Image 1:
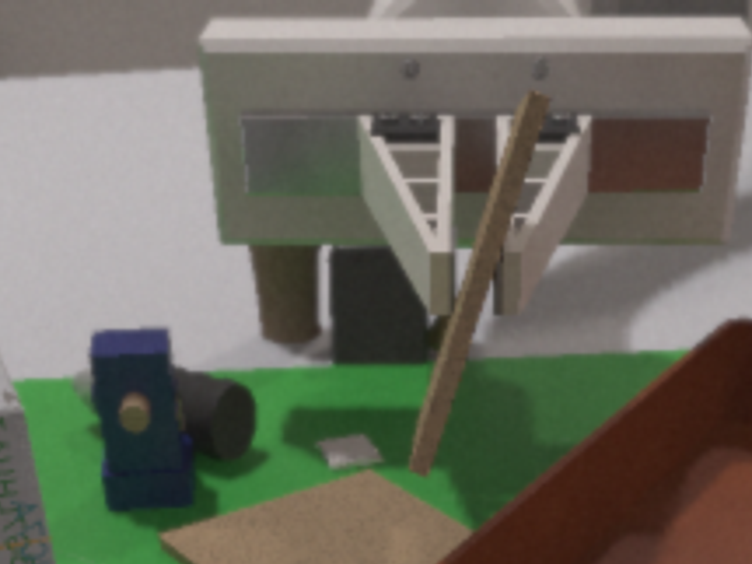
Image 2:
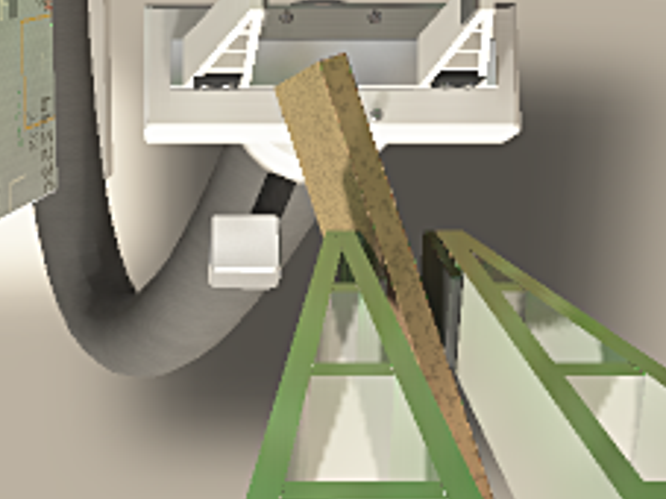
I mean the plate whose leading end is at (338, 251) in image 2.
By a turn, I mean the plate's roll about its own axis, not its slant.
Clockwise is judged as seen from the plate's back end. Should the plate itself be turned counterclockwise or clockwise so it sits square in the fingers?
Clockwise

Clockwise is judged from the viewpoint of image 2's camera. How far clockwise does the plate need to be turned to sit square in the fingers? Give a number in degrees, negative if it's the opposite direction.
19
